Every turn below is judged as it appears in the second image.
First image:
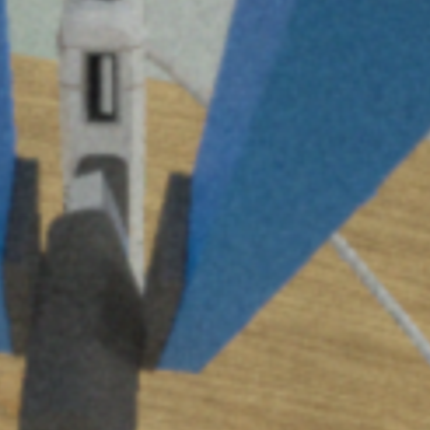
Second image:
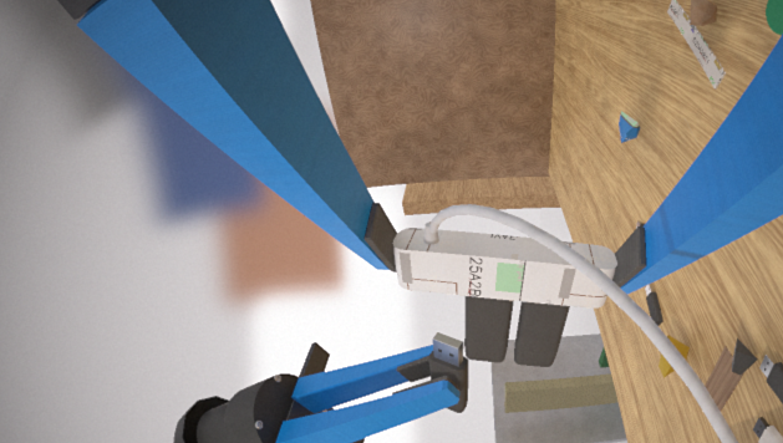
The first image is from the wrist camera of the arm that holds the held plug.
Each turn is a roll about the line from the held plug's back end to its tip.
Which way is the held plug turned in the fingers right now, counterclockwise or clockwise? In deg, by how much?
24° clockwise
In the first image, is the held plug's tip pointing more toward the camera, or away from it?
Away
